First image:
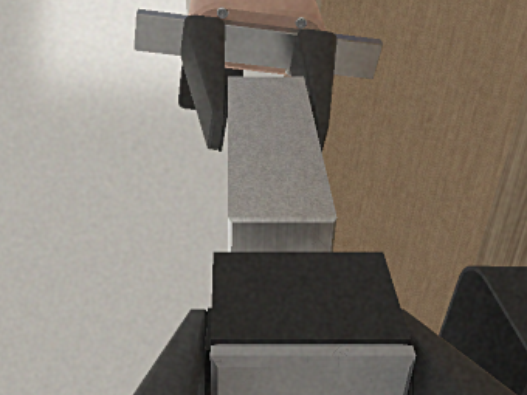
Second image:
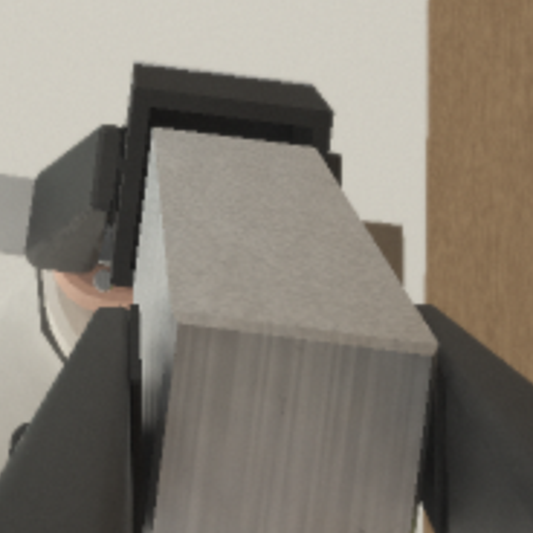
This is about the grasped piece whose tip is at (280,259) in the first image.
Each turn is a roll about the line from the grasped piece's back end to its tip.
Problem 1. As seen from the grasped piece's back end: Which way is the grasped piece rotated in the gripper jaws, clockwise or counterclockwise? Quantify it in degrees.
Clockwise, 8°
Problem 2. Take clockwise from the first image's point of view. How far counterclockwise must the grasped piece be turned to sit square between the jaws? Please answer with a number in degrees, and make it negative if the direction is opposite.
-8
